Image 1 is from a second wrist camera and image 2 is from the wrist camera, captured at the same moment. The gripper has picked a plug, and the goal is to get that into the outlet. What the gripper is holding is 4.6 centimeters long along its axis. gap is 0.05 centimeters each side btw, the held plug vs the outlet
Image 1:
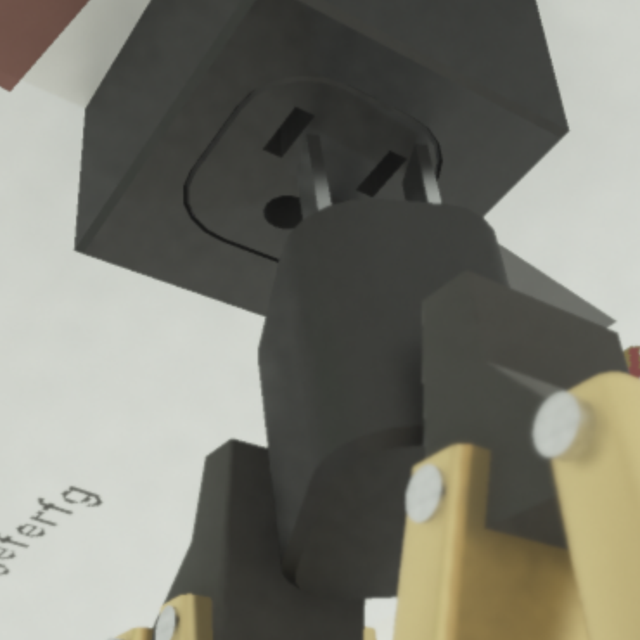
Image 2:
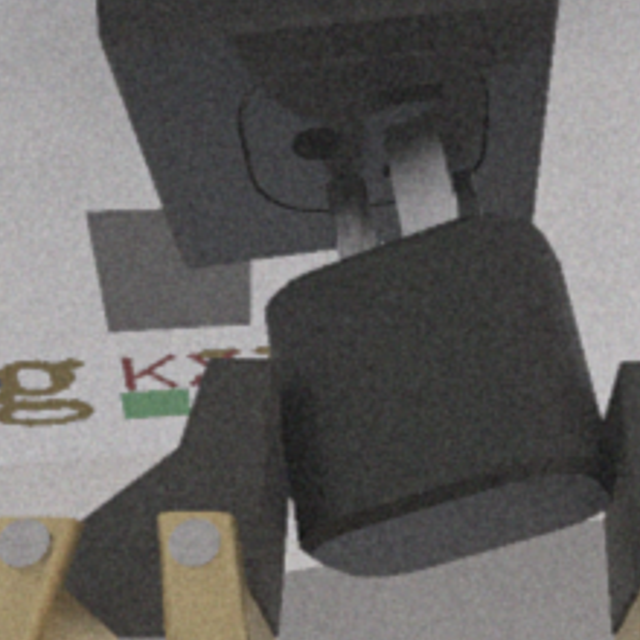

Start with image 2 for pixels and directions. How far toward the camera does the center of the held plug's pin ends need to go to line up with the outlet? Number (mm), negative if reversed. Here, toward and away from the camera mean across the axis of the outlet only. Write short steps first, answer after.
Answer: Image 2: tip at (389, 165), outlet at (367, 138)
Image 1: tip at (352, 189), outlet at (312, 182)
Let g be the gap along the axis, d the offset away from image 2's camera, and s the offset to the right in image 2
s ≈ 1.9 mm
In image 2 it looks 3.5 mm out along the axis: 0.77 g + 0.64 d - 0.01 s = 3.5
In image 1 it looks 4.6 mm across the axis (right is positive): 0.86 d + 0.51 s = 4.6
Solving: g = 1.1 mm, d = 4.2 mm
Final answer: 4.2
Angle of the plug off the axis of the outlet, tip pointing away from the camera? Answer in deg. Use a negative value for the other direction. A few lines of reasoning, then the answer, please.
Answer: Tip at (389, 165)
30 mm back along its center line: (436, 390)
If it were straight, that would be at (430, 384)
The difference has a component of 7.5 px away from the camera
At about 4.2 px/mm, that's 7.5 / 4.2 = 1.8 mm
Its rear end leans asin(1.8 / 30) = 3° that way, so its tip points toward the camera
Final answer: -3
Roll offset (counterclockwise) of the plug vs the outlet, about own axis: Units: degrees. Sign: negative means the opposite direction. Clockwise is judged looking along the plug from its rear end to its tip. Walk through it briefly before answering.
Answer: Across its tip, its midline runs from (327, 188) to (452, 141)
Matched to the outlet, that would run from (320, 174) to (456, 155)
So it's rolled about 21° counterclockwise
Final answer: 21
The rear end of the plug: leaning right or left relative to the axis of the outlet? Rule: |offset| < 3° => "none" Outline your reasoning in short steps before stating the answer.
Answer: Tip at (389, 165)
30 mm back along its center line: (436, 390)
If it were straight, that would be at (430, 384)
The difference has a component of 4.8 px right
At about 9.21 px/mm, that's 4.8 / 9.21 = 0.5 mm
Its rear end leans asin(0.5 / 30) = 1° that way, so its tip points left
Final answer: none
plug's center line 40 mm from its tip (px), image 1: (405, 476)
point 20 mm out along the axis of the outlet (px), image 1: (322, 312)
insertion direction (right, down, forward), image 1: [-0.12, -0.82, 0.56]
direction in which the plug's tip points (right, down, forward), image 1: [-0.18, -0.83, 0.54]
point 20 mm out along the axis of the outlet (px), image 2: (393, 281)
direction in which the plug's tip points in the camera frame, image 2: [-0.21, -0.91, 0.37]
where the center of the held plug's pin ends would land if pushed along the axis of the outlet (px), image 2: (387, 158)
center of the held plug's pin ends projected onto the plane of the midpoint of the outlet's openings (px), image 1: (351, 182)
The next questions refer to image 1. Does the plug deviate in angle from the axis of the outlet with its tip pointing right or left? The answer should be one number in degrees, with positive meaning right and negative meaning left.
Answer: -3
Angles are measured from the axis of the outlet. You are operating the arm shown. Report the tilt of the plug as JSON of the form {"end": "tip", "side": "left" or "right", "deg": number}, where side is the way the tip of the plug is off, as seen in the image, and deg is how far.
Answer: {"end": "tip", "side": "left", "deg": 3}
